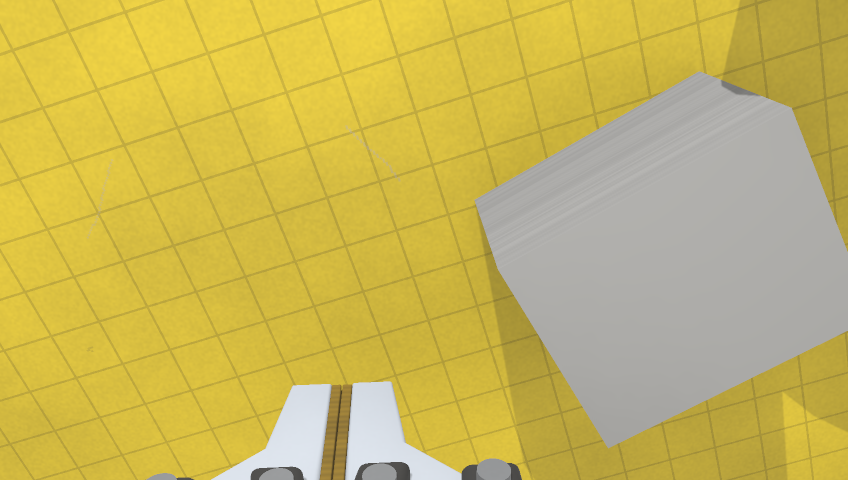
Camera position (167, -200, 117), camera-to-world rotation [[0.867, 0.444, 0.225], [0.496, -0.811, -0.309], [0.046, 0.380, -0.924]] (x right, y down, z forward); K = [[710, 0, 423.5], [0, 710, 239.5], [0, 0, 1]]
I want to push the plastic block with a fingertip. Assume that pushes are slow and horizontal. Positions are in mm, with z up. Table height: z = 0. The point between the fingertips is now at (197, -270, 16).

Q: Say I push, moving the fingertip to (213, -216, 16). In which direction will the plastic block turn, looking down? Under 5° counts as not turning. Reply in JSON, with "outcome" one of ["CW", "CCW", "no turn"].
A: {"outcome": "CW"}

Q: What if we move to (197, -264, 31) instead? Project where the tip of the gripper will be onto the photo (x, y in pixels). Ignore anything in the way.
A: (357, 457)

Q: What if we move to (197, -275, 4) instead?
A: (339, 405)
